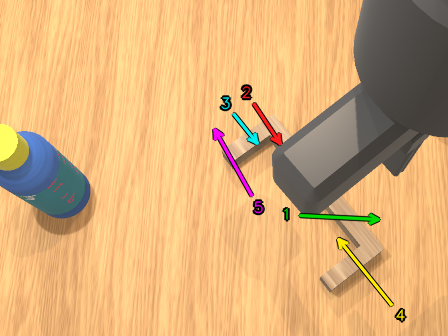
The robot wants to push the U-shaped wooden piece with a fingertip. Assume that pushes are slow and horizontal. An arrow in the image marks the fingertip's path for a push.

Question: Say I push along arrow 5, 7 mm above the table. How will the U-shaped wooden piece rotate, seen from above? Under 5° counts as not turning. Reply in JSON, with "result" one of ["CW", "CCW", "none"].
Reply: {"result": "CW"}

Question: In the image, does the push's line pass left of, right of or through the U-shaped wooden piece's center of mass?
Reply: Left of it

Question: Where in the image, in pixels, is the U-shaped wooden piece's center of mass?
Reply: (310, 193)

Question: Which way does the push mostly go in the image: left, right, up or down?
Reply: up

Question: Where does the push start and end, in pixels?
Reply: From (251, 195) to (214, 130)
